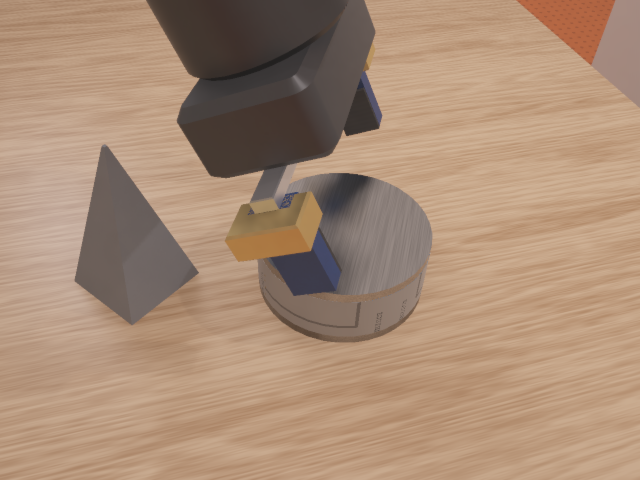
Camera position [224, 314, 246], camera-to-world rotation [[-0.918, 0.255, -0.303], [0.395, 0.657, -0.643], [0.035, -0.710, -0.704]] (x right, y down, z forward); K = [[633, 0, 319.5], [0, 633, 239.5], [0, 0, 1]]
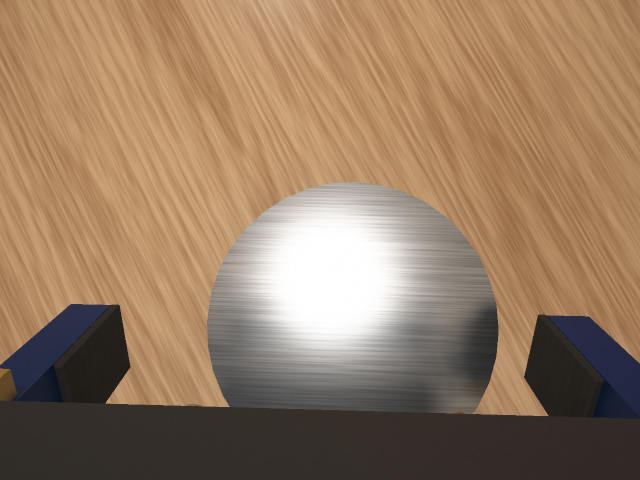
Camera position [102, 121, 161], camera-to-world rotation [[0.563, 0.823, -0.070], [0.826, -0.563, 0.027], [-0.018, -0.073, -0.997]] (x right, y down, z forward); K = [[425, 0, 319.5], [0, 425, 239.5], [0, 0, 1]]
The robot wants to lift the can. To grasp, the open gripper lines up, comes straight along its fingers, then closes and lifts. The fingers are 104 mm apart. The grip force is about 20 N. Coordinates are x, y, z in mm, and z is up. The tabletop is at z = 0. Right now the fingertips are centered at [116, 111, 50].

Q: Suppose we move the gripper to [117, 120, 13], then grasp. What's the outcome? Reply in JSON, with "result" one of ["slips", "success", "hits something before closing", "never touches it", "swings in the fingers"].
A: {"result": "success"}

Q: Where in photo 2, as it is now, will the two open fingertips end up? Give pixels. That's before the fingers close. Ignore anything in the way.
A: [199, 306] and [502, 313]
